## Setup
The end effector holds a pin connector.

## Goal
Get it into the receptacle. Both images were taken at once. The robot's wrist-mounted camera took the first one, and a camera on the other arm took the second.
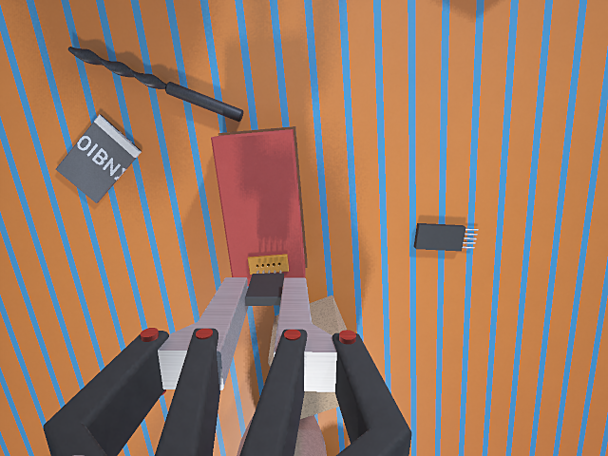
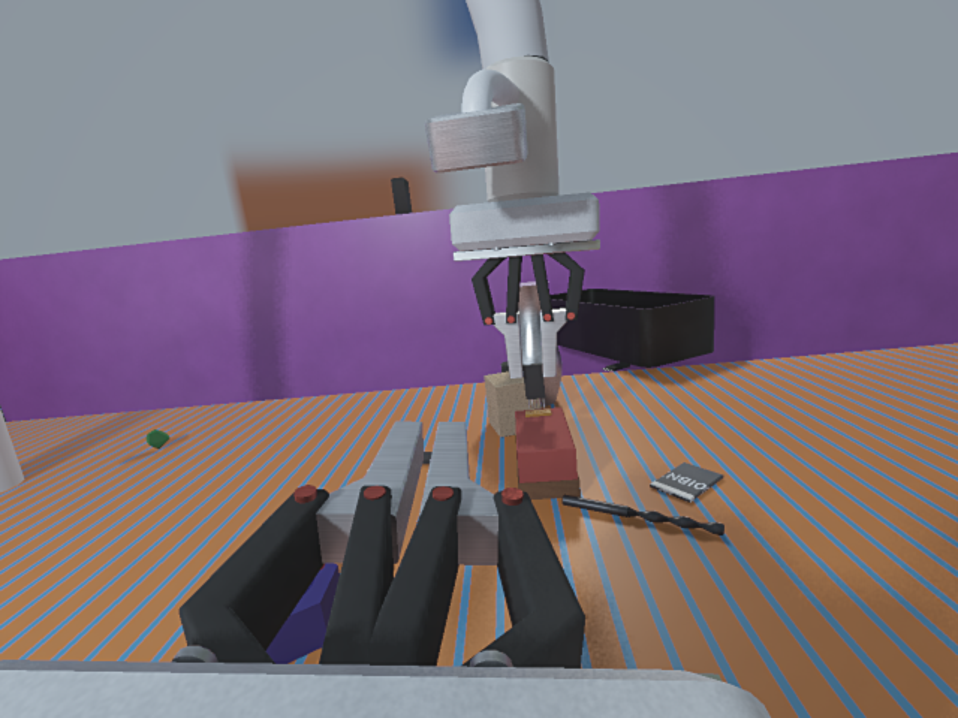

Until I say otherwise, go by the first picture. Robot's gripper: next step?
Swing the pin connector's tail end 4° away from the camera, pivoting on its tip. Turn it 5° counterclockwise, as seen from its tail end. Shift the pin connector 1 mm left and 2 mm toward the camera. Then guide it straight in.

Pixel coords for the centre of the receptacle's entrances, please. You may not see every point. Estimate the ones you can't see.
[268, 265]

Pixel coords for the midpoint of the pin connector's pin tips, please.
[269, 271]

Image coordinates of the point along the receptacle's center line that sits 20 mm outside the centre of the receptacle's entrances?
[263, 284]

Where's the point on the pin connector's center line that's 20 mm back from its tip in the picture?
[266, 288]

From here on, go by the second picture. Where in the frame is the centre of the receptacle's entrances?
[538, 411]

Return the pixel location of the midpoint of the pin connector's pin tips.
[536, 407]

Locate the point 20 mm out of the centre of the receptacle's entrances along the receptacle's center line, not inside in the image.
[536, 384]

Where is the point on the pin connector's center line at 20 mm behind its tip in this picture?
[534, 381]

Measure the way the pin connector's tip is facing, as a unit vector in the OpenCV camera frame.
[0.14, 0.95, 0.29]

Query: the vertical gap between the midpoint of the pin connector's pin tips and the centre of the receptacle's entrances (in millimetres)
2

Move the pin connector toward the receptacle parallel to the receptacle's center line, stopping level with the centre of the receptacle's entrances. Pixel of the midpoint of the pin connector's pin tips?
[537, 410]

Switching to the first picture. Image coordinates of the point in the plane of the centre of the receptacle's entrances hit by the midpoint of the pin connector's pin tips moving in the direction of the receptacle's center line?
[269, 269]

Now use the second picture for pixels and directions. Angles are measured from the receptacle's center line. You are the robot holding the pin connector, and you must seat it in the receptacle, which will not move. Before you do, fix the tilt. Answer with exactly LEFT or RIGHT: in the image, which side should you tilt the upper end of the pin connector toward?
RIGHT

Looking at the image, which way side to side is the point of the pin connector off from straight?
Right

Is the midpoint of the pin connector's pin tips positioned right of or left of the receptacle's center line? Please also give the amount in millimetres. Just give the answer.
1 mm left
